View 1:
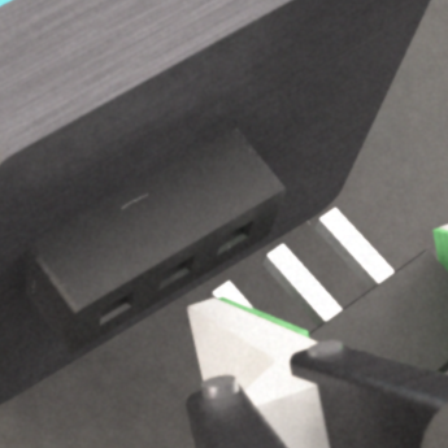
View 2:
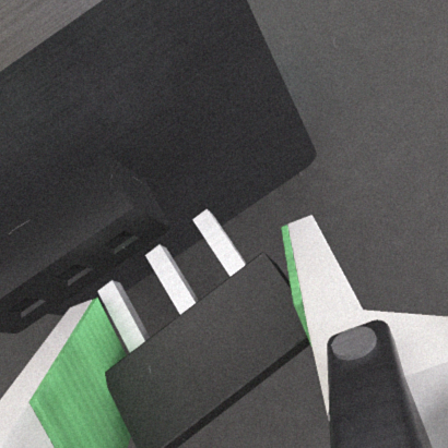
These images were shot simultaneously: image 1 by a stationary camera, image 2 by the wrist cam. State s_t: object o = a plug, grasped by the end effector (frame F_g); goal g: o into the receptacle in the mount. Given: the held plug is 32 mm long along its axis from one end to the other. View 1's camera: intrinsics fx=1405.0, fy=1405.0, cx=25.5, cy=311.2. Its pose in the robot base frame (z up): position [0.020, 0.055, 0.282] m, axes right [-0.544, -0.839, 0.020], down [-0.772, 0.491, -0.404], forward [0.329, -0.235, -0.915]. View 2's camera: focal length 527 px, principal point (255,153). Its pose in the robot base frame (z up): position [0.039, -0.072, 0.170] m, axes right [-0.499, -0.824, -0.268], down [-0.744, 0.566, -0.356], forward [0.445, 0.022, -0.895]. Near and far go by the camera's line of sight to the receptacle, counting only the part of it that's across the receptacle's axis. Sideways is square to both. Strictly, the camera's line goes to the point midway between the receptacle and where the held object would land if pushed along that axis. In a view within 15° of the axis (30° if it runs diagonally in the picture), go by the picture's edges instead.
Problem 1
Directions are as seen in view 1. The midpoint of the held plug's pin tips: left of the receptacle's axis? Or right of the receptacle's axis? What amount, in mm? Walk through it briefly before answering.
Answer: Leading end at (272,254), receptacle at (177,272)
Gap along the axis ≈ 4.8 mm
Pushed straight in, it lands at (255,232)
Its miss has a component of 86.3 px right
Scale that way ≈ 6.02 px/mm
Offset = 86.3 / 6.02 = 14.3 mm
Answer: right, 14.3 mm

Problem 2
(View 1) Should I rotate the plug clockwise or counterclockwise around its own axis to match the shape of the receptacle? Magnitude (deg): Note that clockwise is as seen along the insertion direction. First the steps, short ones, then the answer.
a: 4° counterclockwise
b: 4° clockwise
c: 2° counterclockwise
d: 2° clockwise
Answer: Across its leading end, its midline runs from (210,296) to (332,212)
Matched to the receptacle, that would run from (210,298) to (333,211)
So it's rolled about 2° clockwise
Answer: c

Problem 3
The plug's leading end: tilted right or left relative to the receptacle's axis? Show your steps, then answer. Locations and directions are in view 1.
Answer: Leading end at (272,254)
20 mm back along its center line: (351,342)
If it were straight, that would be at (346,346)
The difference has a component of 7.0 px right
At about 6.16 px/mm, that's 7.0 / 6.16 = 1.1 mm
Its back end leans asin(1.1 / 20) = 3° that way, so its leading end points left
Answer: left

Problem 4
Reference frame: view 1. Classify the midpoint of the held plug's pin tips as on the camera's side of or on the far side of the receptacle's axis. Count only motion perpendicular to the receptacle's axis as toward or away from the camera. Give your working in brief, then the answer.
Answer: View 1: leading end at (272,254), receptacle at (177,272)
View 2: leading end at (156,251), receptacle at (71,275)
Let g be the gap along the axis, d the offset away from view 1's camera, and s the offset to the right in view 1
s ≈ 14.3 mm
In view 1 it looks 7.3 mm out along the axis: 0.96 g + 0.29 d - 0.01 s = 7.3
In view 2 it looks 16.8 mm across the axis (right is positive): 0.75 d + 0.66 s = 16.8
Solving: g = 4.8 mm, d = 9.8 mm
Answer: far side

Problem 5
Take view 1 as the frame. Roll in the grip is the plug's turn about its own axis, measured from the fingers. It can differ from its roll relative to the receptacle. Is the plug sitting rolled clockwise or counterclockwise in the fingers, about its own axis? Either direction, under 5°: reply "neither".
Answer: neither

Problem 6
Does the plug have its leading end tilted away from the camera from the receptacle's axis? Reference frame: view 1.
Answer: no

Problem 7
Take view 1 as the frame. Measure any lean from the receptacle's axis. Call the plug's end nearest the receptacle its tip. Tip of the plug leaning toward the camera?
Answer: Yes

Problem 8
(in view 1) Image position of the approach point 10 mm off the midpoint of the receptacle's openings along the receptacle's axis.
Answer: (212,319)

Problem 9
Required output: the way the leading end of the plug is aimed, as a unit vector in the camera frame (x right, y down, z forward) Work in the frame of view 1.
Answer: [-0.60, -0.74, 0.30]

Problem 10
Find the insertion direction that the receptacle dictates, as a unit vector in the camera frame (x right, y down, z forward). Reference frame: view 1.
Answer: [-0.54, -0.77, 0.33]

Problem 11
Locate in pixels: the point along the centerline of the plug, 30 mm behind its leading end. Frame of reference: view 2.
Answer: (234,381)

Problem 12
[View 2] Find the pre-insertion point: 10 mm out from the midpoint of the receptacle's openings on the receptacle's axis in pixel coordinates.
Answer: (88,318)

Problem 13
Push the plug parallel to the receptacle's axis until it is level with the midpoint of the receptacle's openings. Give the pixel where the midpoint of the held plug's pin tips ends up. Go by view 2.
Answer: (146,232)
